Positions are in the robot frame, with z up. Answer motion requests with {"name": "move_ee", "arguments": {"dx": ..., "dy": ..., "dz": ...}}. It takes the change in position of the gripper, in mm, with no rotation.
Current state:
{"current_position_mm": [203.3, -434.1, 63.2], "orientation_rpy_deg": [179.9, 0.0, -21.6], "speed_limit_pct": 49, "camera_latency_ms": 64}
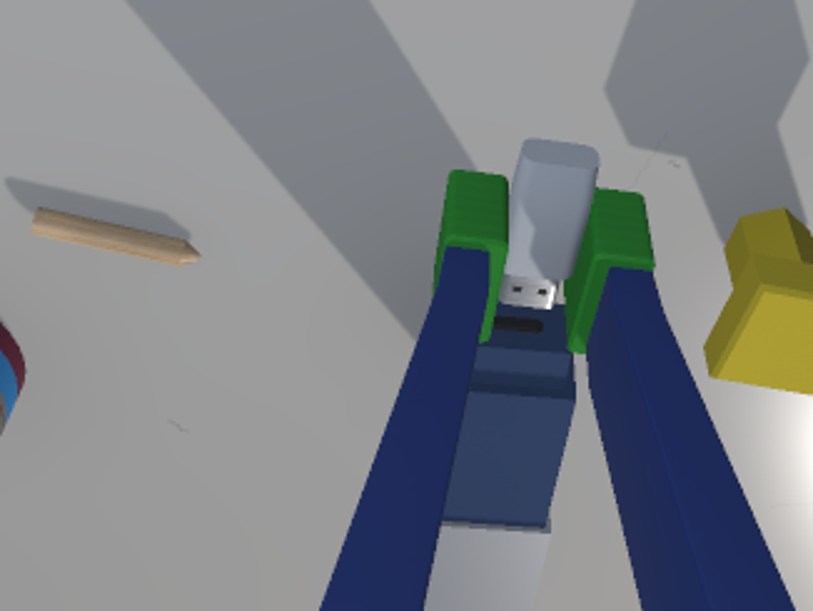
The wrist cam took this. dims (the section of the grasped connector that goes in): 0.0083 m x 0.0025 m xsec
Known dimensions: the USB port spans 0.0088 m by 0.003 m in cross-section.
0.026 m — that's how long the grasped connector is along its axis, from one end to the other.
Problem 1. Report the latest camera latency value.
64 ms
